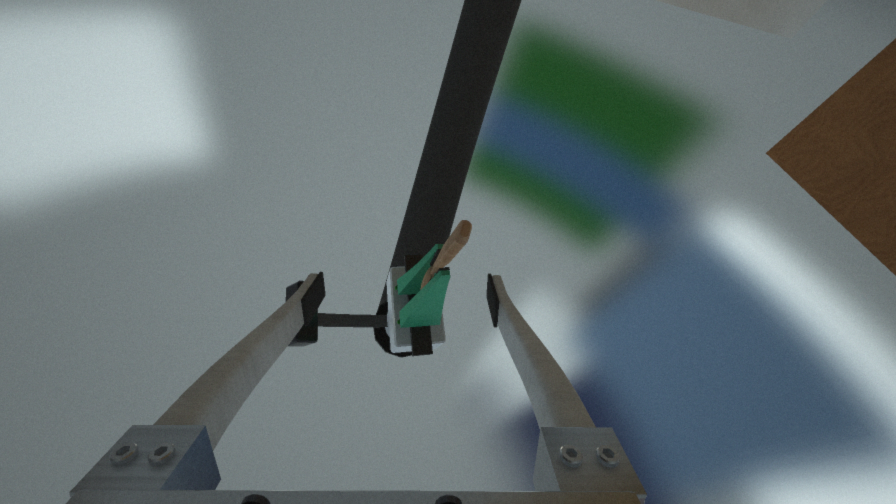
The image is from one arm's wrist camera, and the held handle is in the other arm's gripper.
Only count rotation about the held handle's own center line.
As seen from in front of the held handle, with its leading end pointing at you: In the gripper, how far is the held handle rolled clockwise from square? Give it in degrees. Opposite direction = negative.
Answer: 23.8

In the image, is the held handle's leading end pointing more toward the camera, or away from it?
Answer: toward
